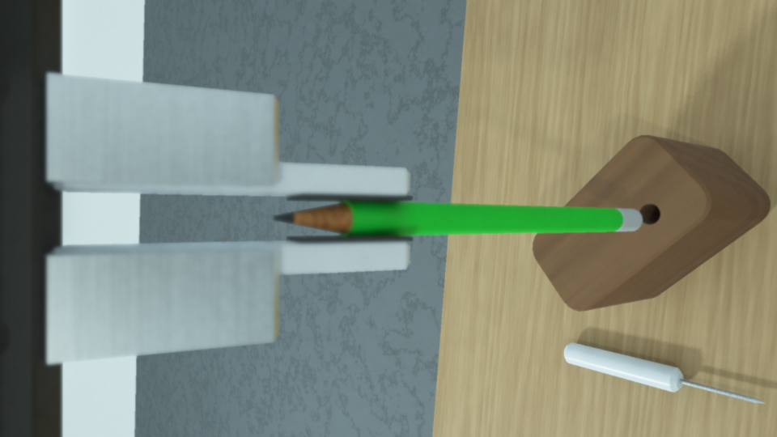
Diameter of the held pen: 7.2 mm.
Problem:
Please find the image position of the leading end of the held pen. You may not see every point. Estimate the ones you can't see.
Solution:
[633, 220]
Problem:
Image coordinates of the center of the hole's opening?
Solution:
[649, 214]
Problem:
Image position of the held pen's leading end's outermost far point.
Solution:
[625, 219]
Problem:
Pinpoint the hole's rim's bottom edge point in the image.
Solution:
[649, 224]
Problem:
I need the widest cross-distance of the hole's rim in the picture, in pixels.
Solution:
21
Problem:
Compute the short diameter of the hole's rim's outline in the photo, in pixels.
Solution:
21
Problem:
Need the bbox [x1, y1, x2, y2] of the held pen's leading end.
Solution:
[625, 212, 640, 228]
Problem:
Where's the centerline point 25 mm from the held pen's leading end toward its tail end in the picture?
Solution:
[589, 219]
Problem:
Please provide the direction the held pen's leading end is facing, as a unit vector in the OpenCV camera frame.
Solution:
[0.80, 0.00, 0.60]
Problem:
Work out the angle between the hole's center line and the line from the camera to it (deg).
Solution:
26
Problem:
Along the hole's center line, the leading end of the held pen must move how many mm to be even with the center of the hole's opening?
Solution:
25.9 mm
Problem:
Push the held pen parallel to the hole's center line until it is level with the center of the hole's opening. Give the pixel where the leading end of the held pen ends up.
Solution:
[670, 219]
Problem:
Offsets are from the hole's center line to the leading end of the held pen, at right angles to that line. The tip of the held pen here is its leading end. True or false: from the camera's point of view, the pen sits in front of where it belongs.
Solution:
True
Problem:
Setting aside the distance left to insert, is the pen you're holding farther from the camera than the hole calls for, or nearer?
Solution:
Nearer
